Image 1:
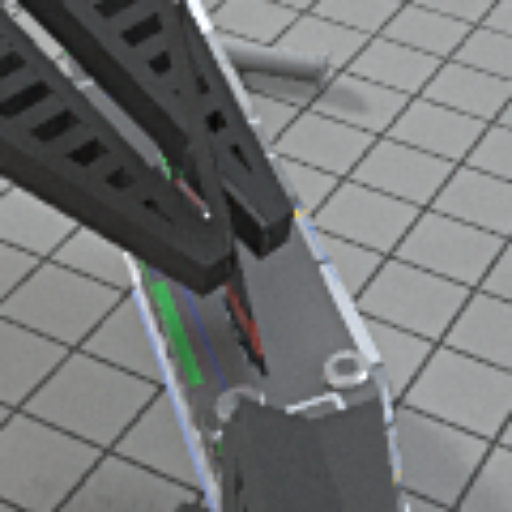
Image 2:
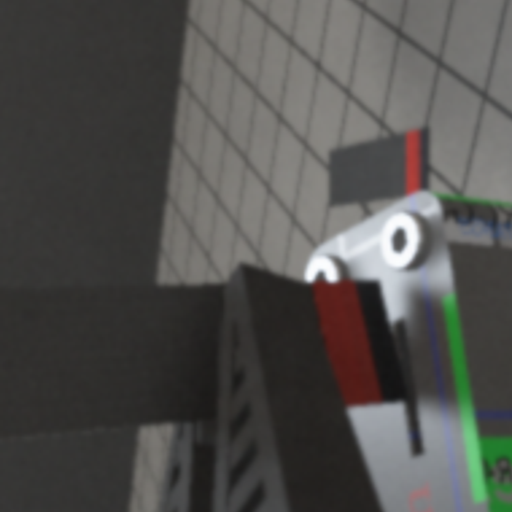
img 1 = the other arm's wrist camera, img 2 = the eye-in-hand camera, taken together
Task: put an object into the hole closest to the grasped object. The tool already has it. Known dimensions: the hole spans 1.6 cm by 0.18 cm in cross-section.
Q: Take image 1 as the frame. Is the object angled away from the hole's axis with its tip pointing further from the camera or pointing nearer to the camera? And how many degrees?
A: 5 degrees nearer
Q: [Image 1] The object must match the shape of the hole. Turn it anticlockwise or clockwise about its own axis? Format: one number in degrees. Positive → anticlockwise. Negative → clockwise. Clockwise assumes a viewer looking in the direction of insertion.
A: -2
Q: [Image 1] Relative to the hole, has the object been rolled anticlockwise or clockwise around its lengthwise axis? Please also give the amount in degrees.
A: 2 degrees anticlockwise
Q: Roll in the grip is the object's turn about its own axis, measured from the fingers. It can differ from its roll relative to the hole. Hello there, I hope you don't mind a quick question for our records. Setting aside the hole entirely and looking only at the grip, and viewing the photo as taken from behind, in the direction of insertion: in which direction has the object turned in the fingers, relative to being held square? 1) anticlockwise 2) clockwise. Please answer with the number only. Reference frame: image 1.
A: 2
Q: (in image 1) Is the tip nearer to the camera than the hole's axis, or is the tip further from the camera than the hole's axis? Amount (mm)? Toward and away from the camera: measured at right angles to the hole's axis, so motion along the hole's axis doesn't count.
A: 6 mm nearer
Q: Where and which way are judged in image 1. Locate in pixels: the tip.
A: [250, 345]
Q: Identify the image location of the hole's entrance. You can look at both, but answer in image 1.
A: [241, 327]
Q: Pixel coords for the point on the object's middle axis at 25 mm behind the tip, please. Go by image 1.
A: [215, 204]
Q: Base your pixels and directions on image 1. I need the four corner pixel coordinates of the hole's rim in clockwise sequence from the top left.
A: [220, 294], [232, 291], [262, 360], [250, 364]
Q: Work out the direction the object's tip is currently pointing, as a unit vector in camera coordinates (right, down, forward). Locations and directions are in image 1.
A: [0.19, 0.67, 0.72]
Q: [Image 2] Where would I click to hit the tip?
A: [392, 340]
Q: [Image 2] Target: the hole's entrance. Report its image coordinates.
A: [407, 386]
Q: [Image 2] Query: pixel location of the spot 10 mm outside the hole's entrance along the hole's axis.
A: [338, 384]
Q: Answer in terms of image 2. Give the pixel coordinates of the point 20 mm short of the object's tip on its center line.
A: [250, 348]
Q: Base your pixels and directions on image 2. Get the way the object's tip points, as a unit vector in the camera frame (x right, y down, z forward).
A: [0.83, -0.05, 0.55]
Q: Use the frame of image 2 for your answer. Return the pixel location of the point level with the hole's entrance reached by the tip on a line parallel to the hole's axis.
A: [401, 340]
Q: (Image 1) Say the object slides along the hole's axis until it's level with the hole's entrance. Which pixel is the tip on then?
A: [251, 351]
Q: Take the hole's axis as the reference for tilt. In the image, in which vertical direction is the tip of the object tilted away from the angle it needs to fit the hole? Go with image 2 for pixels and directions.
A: Up
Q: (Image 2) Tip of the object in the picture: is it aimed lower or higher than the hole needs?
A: higher
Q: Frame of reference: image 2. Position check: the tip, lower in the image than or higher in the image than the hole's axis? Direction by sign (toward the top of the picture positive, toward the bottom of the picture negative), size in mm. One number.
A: 5
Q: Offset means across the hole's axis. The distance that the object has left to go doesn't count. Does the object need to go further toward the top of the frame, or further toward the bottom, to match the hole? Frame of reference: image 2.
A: Further toward the bottom
